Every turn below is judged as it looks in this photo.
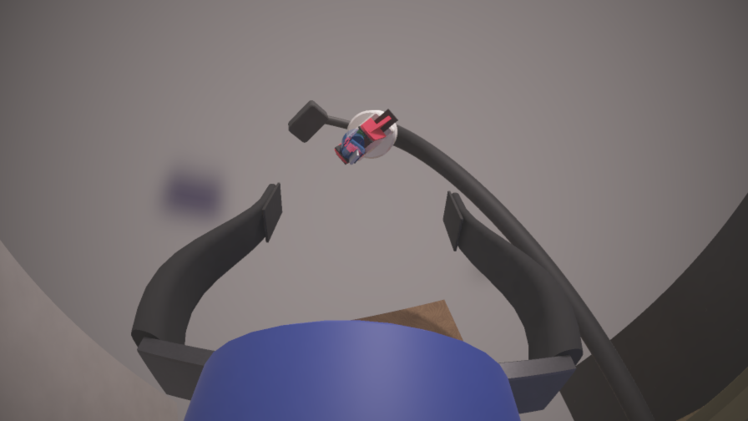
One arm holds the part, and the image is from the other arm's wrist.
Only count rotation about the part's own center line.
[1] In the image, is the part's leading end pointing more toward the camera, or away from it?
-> Toward
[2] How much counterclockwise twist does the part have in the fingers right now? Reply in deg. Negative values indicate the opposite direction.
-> 8
